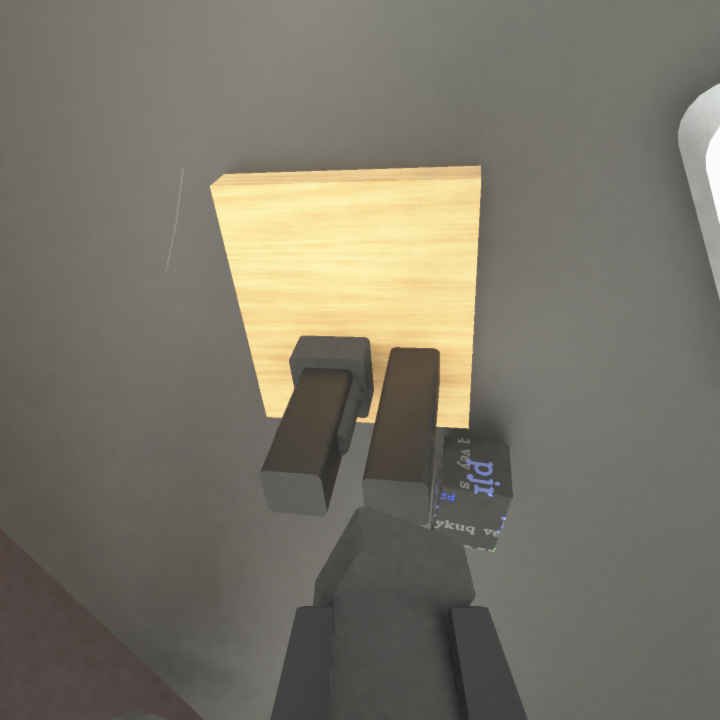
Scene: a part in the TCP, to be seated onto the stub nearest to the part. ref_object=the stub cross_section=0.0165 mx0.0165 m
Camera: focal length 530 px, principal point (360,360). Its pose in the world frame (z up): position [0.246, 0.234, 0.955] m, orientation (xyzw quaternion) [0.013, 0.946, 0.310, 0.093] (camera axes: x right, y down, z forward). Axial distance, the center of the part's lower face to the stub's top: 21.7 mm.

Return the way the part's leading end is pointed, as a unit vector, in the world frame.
[0.18, 0.19, -0.96]
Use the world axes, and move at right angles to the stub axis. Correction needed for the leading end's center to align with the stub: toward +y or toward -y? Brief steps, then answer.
Move to the right ≈ -0.2 mm, along [-0.99, 0.13, 0.00]
Move away from the viewer ≈ 7.3 mm, along [0.13, 0.99, 0.00]
y: -0.2 × 0.13 + 7.3 × 0.99 = 7.2 mm
Answer: +y
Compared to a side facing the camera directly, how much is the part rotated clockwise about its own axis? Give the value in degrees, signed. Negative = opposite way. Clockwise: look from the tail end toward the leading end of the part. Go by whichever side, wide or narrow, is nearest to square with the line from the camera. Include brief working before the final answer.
Across its leading end, its midline runs from (334,545) to (438,580)
Square to the camera, that would run from (330,566) to (445,560)
So it's rolled about 28° clockwise
Answer: 28
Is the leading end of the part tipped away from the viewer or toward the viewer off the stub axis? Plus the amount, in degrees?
away, 12°
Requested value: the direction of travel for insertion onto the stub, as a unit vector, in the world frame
[0.00, 0.00, -1.00]
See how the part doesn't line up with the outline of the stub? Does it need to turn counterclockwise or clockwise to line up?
counterclockwise
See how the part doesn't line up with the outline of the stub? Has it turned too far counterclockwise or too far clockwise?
clockwise
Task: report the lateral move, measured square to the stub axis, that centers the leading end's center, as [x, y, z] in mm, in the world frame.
[1.1, 7.2, 0.0]
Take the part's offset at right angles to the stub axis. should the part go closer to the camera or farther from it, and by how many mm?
farther from the camera, 7.3 mm
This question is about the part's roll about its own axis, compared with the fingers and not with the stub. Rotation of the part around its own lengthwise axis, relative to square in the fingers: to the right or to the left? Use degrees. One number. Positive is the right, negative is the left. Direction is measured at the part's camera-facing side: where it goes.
24
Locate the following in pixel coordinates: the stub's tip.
(395,502)
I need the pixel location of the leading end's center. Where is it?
(387,563)
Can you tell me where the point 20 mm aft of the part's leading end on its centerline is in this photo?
(393,650)
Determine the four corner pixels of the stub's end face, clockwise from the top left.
(361,478), (428,483), (429,526), (366,520)
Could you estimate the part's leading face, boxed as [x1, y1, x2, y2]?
[312, 502, 466, 617]
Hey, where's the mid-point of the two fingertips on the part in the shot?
(391,614)
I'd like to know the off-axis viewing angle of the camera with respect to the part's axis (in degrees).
46°
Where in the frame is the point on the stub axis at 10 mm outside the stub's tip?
(390,536)
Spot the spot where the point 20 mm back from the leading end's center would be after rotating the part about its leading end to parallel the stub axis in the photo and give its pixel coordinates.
(373,661)
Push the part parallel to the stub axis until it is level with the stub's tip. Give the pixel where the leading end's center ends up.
(399,483)
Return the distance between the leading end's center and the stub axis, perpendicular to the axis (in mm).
7.3 mm
